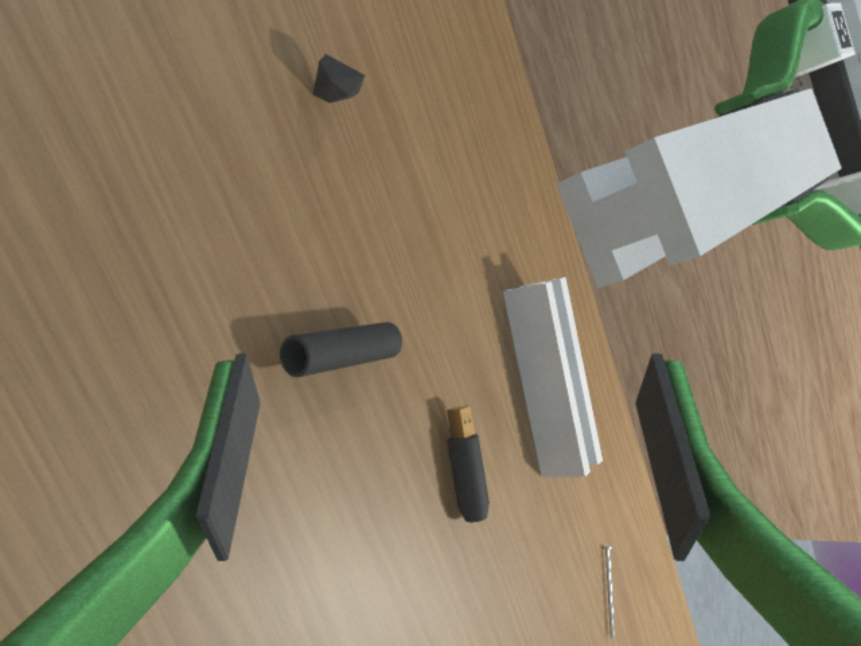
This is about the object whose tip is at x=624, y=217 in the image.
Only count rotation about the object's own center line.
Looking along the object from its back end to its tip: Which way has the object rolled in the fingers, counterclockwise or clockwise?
Clockwise
